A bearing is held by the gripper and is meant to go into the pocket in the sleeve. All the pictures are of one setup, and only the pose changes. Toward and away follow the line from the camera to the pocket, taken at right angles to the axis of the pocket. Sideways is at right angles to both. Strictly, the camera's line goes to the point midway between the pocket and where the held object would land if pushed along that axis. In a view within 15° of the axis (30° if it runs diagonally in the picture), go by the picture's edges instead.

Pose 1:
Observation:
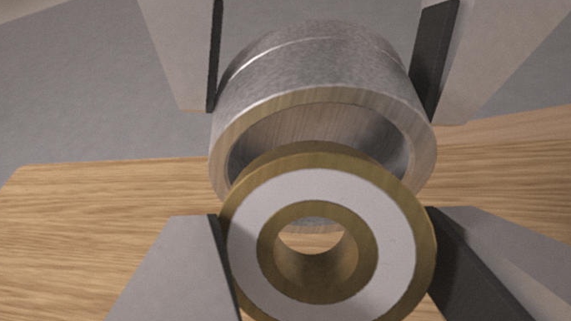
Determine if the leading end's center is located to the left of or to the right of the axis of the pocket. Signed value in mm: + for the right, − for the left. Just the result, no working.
-1.9

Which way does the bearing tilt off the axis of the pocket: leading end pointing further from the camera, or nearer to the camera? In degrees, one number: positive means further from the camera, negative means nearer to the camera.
+34

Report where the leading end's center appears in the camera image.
(309, 224)

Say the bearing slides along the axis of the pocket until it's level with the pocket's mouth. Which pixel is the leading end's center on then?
(305, 188)

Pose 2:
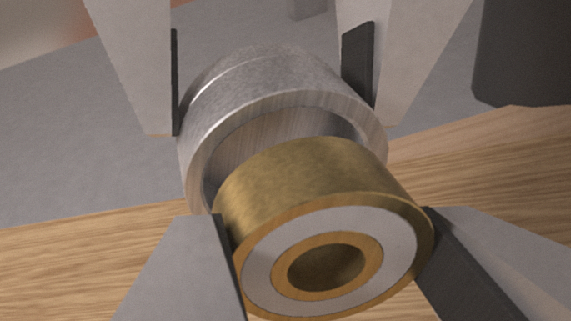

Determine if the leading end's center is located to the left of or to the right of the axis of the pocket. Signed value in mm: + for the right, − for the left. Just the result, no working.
0.0

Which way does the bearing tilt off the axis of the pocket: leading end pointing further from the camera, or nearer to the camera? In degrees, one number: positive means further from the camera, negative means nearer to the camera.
0

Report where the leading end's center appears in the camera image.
(296, 208)

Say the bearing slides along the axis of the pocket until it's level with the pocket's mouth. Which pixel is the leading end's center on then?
(283, 180)

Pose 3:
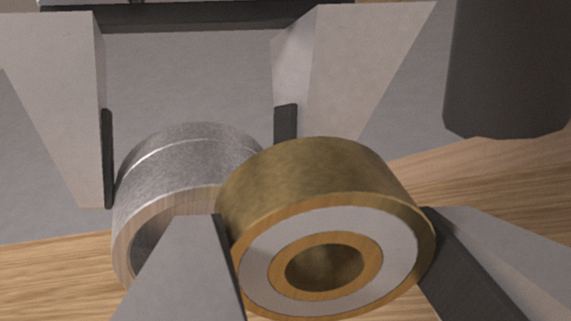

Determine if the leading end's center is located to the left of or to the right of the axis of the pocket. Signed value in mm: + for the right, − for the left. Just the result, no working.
+26.1

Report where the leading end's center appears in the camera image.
(299, 208)

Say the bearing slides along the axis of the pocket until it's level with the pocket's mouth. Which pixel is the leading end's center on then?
(297, 204)

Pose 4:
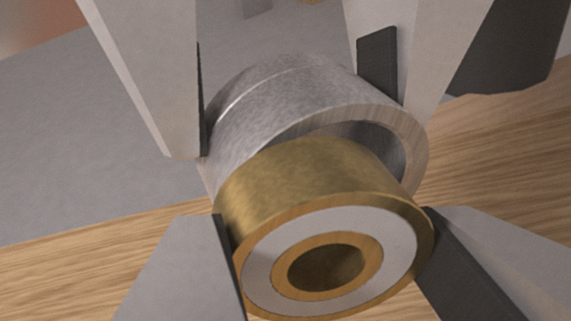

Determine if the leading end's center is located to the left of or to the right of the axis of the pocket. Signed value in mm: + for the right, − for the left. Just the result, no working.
-6.8

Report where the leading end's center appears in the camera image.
(296, 208)

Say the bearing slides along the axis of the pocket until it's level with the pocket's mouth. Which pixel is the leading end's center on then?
(290, 200)

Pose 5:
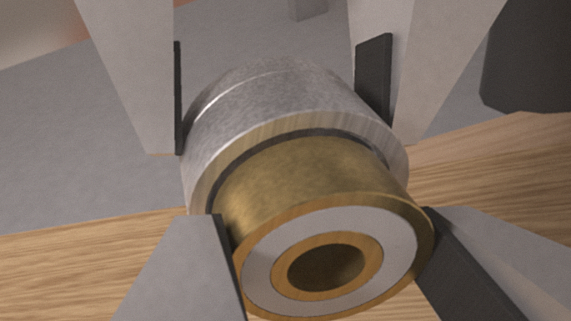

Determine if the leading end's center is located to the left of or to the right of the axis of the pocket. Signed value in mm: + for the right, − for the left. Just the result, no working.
+0.1

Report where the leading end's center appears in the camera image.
(296, 208)

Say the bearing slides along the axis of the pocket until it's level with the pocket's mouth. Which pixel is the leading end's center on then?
(295, 204)

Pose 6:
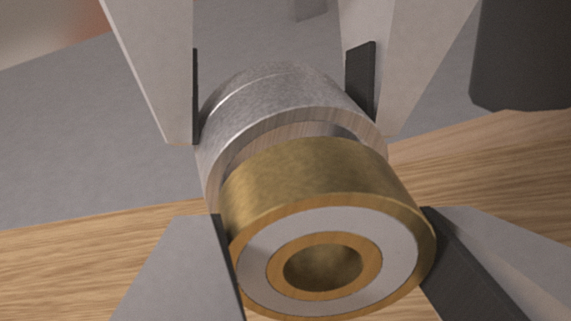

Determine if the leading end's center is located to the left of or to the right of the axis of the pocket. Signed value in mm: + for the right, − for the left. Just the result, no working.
-0.7

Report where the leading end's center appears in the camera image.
(302, 208)

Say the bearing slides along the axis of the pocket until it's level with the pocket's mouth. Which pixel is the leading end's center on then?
(279, 162)

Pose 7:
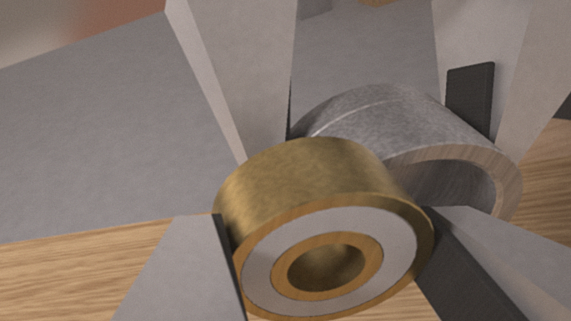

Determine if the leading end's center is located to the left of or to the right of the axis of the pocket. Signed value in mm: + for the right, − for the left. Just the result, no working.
-18.7

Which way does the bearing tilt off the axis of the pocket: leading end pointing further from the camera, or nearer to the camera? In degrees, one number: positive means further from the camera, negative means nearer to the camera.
0

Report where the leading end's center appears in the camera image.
(296, 208)

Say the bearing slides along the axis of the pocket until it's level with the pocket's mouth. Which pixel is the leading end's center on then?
(295, 206)

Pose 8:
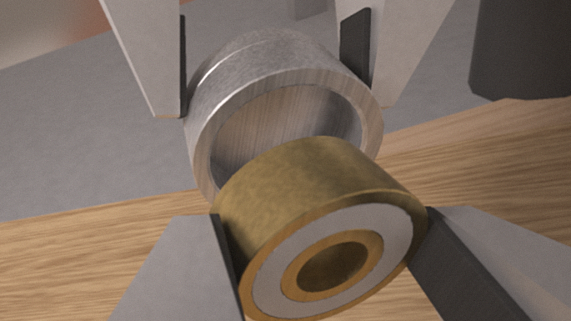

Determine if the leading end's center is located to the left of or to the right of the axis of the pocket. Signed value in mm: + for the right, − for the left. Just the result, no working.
-5.0

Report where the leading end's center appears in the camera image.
(287, 209)

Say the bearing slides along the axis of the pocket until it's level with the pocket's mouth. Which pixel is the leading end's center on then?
(265, 160)
